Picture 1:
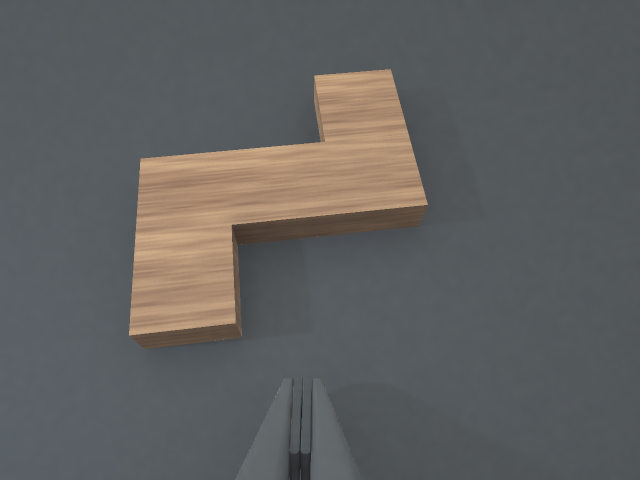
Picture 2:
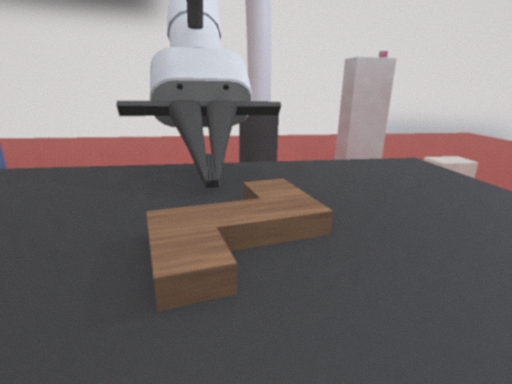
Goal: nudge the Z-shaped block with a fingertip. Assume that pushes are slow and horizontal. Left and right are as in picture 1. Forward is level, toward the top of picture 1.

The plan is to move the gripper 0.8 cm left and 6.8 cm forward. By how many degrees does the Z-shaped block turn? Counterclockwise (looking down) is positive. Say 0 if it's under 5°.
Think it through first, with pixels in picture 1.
The push goes from (303, 389) to (281, 173).
In picture 1, it goes mostly up.
The center of mass is at (281, 192).
The push's line passes through the center of mass.
Pushing up, through the center of mass, slides it with almost no turn.
Answer: 0
